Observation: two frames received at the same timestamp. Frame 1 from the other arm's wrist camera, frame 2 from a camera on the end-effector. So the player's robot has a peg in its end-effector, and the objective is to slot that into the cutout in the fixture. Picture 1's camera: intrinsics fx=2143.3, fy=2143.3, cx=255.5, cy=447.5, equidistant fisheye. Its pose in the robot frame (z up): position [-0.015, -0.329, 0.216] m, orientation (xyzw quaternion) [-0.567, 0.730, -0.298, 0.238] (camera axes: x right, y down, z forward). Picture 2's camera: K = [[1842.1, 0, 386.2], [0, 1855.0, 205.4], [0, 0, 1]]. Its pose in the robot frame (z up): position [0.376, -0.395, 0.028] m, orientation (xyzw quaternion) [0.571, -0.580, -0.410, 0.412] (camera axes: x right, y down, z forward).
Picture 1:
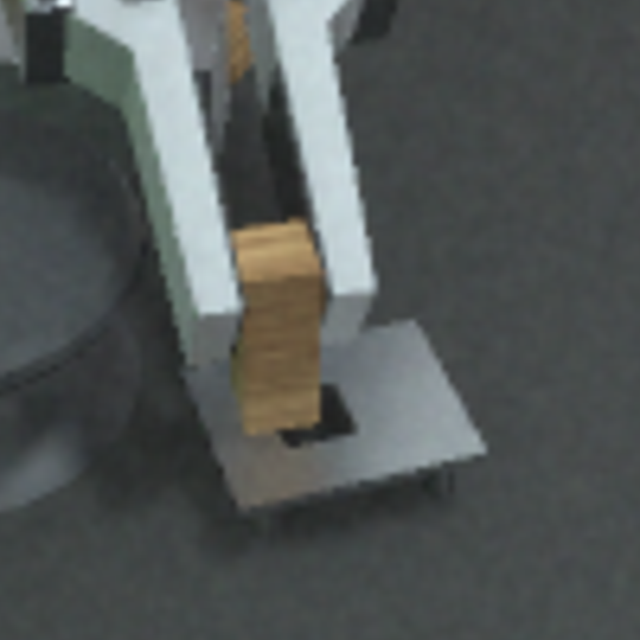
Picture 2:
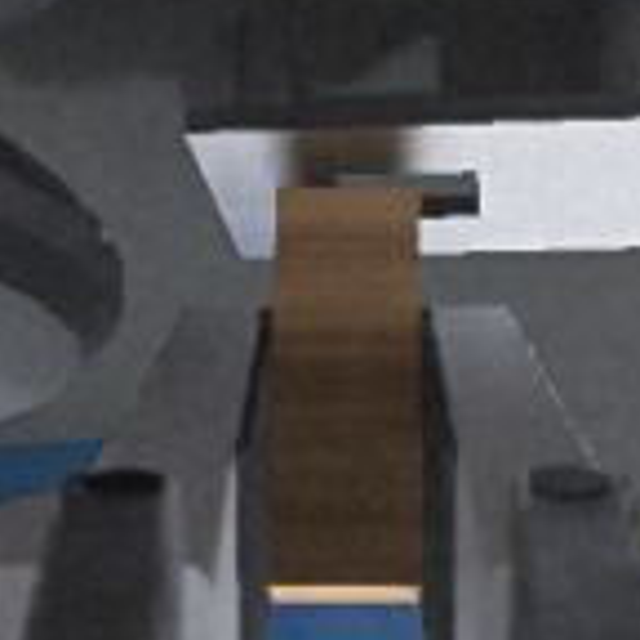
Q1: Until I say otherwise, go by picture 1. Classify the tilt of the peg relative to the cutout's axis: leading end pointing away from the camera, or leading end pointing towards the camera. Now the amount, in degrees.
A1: 1° away
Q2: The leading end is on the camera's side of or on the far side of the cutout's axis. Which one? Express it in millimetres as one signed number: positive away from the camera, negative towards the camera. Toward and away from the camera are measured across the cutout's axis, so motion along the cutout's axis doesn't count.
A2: +1.0
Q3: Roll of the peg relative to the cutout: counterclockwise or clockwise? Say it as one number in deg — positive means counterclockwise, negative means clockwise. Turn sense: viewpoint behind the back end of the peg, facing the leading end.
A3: -5
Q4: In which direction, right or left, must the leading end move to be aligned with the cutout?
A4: right
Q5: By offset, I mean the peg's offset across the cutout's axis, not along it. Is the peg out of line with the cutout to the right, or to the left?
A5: left
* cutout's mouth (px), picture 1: [311, 415]
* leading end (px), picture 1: [275, 402]
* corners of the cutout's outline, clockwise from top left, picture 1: [263, 398], [335, 382], [359, 432], [286, 449]
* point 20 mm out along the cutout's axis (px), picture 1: [312, 322]
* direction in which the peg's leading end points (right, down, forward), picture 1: [0.01, 0.69, 0.73]
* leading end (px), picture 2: [347, 208]
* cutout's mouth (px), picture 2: [409, 196]
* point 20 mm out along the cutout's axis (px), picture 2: [412, 422]
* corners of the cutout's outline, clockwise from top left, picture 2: [333, 175], [478, 170], [480, 217], [345, 221]
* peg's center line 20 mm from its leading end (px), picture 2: [346, 440]
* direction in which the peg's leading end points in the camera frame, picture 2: [0.00, -0.95, 0.30]
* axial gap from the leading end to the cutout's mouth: 1.9 mm
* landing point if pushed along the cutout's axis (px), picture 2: [347, 188]
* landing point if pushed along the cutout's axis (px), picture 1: [275, 411]
